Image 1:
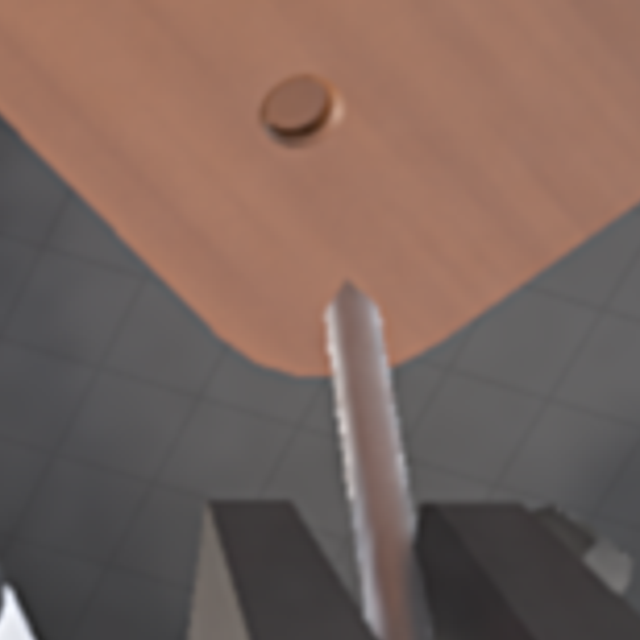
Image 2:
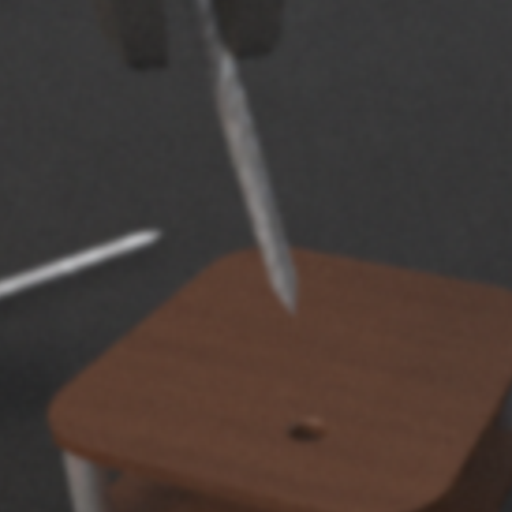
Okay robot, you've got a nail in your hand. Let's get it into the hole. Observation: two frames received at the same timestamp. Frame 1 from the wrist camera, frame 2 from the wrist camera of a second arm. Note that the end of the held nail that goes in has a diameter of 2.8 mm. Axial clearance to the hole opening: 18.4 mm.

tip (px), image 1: [347, 282]
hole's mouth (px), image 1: [301, 112]
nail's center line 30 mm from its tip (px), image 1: [389, 561]
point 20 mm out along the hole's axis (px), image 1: [399, 252]
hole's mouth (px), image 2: [307, 429]
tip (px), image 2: [293, 313]
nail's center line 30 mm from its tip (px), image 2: [216, 55]
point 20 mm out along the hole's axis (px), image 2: [301, 286]
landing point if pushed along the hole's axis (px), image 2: [299, 445]
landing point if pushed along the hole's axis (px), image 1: [263, 150]
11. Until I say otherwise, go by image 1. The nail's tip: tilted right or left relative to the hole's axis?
right
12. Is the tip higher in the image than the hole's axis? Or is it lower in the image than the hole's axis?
lower
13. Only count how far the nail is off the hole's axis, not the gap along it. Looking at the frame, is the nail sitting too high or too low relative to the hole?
Too low
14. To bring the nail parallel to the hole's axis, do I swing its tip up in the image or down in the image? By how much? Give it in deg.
0°
